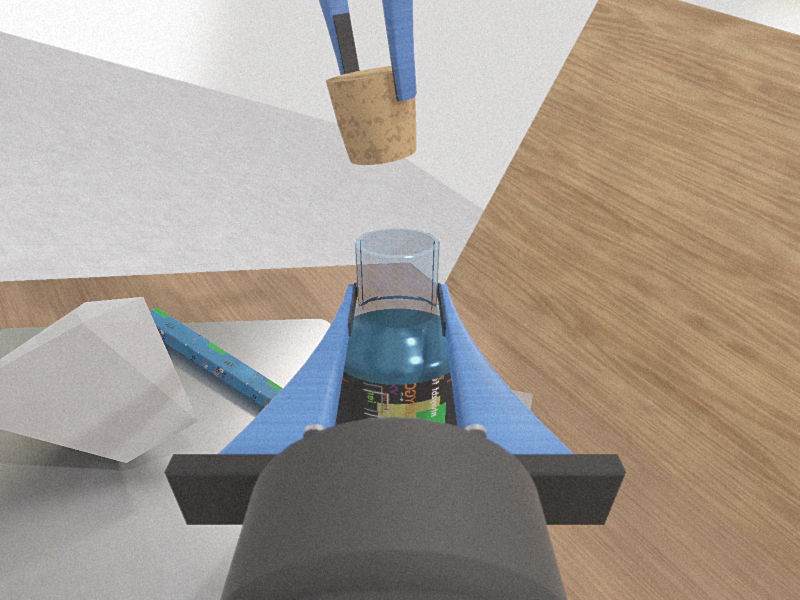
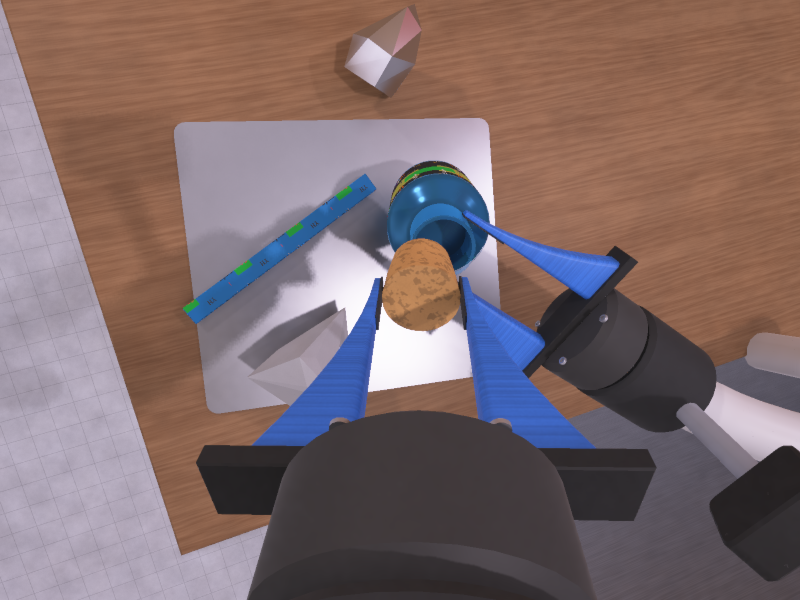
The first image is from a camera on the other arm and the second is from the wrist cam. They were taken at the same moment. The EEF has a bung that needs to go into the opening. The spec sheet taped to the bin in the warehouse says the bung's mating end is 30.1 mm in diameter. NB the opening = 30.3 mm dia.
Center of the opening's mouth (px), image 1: (397, 241)
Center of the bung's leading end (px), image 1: (383, 154)
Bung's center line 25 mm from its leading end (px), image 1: (371, 85)
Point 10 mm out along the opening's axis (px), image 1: (397, 217)
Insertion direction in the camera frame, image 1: [0.00, 0.89, 0.45]
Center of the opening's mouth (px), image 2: (443, 248)
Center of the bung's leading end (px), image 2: (421, 264)
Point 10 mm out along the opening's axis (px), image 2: (444, 253)
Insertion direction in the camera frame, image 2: [0.02, -0.40, 0.92]
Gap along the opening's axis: 32 mm
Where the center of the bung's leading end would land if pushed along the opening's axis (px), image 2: (419, 244)
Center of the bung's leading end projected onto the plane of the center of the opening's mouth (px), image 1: (384, 232)
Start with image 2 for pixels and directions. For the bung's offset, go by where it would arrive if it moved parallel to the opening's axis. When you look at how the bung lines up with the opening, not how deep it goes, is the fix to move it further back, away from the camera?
Yes
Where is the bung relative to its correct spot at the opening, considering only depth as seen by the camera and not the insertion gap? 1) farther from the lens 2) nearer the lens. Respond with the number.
2
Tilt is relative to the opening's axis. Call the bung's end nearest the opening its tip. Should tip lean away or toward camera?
away
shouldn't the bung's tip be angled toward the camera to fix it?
no
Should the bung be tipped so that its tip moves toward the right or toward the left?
Its tip should move toward the left.
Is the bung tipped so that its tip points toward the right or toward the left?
Its tip points toward the right.
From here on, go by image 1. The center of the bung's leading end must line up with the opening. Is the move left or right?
Right
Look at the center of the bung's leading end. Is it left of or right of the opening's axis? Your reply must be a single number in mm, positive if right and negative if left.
-5
